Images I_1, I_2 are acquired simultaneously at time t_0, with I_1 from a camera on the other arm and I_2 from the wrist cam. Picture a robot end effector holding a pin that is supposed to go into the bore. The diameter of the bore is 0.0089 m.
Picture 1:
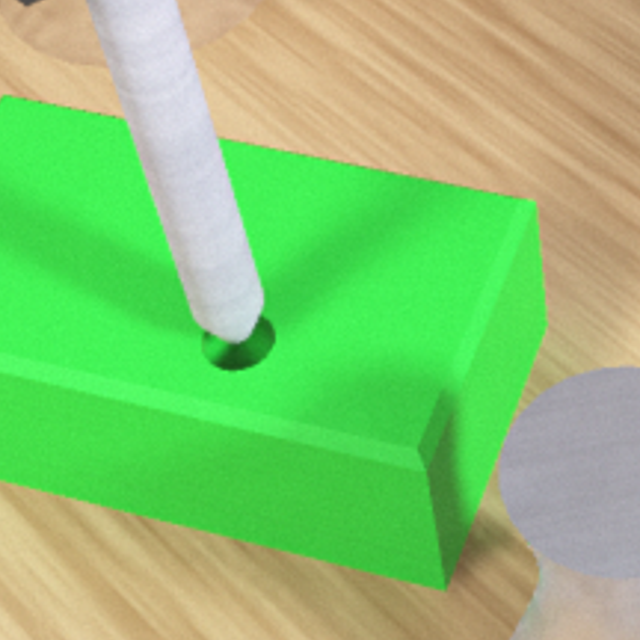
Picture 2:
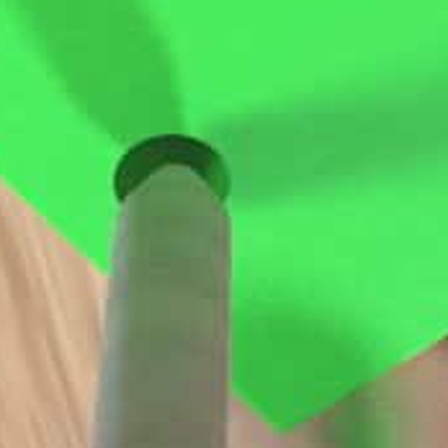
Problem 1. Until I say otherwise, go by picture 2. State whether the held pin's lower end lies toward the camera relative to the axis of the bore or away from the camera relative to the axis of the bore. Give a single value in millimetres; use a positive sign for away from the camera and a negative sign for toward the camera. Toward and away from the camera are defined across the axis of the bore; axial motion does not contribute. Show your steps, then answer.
Picture 2: leading end at (175, 185), bore at (171, 182)
Picture 1: leading end at (236, 328), bore at (238, 340)
Let g be the gap along the axis, d the offset away from picture 2's camera, and s the offset to the right in picture 2
s ≈ 0.3 mm
In picture 2 it looks 0.3 mm out along the axis: 0.59 g + 0.81 d = 0.3
In picture 1 it looks 1.4 mm out along the axis: 0.62 g - 0.75 d + 0.22 s = 1.4
Solving: g = 1.4 mm, d = -0.6 mm
Answer: -0.6

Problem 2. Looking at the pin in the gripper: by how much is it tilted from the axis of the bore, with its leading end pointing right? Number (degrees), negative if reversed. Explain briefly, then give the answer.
Leading end at (175, 185)
20 mm back along its center line: (164, 365)
If it were straight, that would be at (176, 366)
The difference has a component of 11.8 px left
At about 15.25 px/mm, that's 11.8 / 15.25 = 0.8 mm
Its tail end leans asin(0.8 / 20) = 2° that way, so its leading end points right
Answer: 2

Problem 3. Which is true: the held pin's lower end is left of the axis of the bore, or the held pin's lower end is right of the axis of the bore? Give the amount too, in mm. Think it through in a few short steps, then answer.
Leading end at (175, 185), bore at (171, 182)
Gap along the axis ≈ 1.4 mm
Pushed straight in, it lands at (175, 175)
Its miss has a component of 3.6 px right
Scale that way ≈ 13.15 px/mm
Offset = 3.6 / 13.15 = 0.3 mm
Answer: 0.3 mm right
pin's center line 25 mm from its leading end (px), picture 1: (193, 195)
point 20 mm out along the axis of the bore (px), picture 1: (211, 233)
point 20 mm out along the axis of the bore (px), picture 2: (172, 360)
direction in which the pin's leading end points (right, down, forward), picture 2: [-0.01, -0.50, 0.86]
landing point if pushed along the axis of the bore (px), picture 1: (237, 335)
